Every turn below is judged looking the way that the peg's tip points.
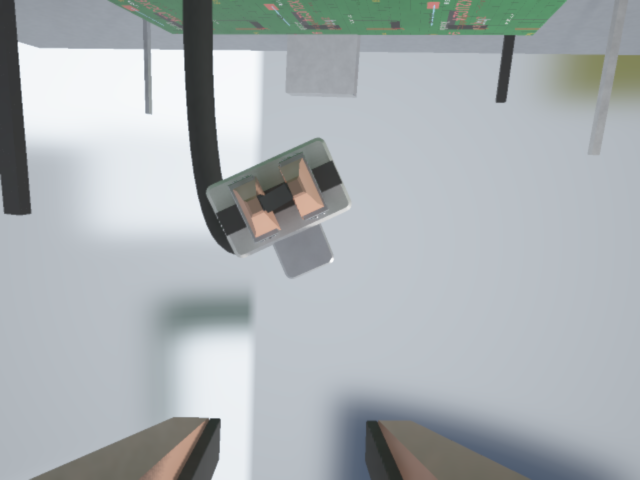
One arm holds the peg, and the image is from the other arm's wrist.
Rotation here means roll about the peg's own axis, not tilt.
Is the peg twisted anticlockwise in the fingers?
No
